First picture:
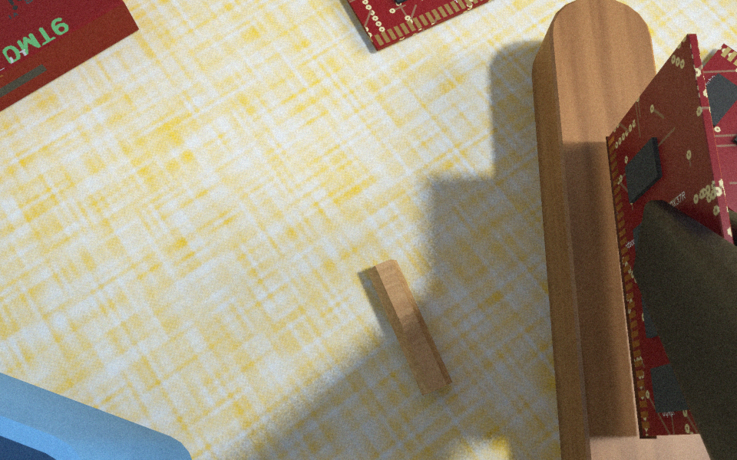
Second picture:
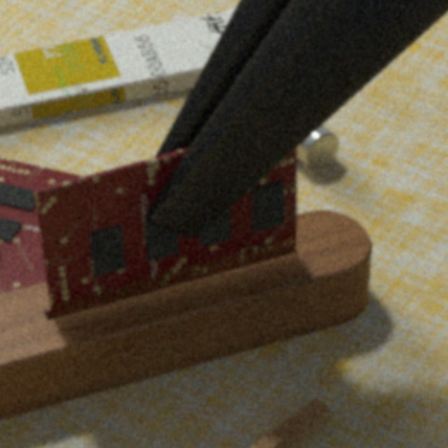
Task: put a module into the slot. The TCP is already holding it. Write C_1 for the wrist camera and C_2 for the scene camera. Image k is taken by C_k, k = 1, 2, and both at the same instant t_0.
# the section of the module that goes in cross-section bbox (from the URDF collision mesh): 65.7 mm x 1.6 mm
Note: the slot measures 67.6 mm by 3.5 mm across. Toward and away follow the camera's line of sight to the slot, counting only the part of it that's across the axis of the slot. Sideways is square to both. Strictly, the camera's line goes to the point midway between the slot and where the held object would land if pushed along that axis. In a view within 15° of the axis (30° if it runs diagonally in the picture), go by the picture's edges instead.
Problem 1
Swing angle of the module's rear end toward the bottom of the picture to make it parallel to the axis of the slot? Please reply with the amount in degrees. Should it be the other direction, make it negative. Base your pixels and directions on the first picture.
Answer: 1
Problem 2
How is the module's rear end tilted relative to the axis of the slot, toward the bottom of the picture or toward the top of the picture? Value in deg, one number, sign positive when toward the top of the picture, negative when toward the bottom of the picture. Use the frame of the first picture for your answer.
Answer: 1
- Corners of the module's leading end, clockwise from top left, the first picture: (607, 143), (614, 143), (650, 429), (642, 429)
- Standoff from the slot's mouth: 2.0 mm
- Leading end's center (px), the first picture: (627, 276)
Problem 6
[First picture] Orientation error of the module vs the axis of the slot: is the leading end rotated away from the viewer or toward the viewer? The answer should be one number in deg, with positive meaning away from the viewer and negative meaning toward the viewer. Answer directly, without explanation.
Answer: 0
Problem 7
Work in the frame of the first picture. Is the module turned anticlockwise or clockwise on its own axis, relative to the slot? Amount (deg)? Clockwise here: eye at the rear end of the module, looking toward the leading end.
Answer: 0°
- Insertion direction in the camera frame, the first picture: [0.00, 0.30, 0.95]
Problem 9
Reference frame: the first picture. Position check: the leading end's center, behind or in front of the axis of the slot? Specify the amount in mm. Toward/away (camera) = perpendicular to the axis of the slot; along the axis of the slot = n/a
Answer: In front, 1.2 mm
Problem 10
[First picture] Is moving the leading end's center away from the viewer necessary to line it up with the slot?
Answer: Yes
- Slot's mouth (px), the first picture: (629, 276)
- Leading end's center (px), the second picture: (174, 278)
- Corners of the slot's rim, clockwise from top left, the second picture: (43, 311), (292, 244), (298, 252), (47, 320)
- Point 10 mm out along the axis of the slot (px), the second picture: (170, 252)
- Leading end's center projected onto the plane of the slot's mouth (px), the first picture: (623, 278)
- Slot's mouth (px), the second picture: (172, 281)
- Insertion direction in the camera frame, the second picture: [0.09, 0.75, 0.65]
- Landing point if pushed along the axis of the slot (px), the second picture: (175, 284)
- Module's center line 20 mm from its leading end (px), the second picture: (171, 220)
